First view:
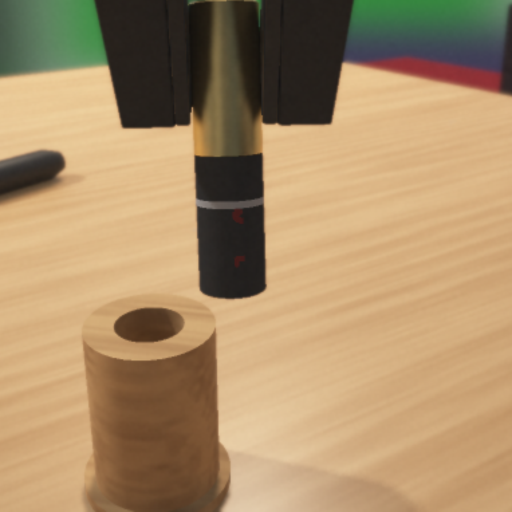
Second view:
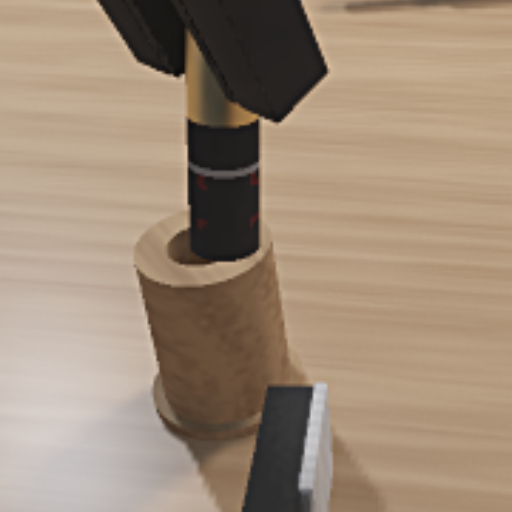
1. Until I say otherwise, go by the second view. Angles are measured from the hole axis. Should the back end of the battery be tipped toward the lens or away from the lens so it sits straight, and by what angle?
Toward the lens, 7°
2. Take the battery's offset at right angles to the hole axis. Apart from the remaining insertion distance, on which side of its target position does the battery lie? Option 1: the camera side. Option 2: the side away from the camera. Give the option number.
1
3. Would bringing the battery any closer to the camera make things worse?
Yes
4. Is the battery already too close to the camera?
Yes
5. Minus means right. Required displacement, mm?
3.3 mm
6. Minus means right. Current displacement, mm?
-3.3 mm
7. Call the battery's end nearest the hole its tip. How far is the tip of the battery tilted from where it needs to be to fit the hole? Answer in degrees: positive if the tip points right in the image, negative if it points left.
-8°
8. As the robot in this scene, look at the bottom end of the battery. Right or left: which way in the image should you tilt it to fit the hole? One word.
right
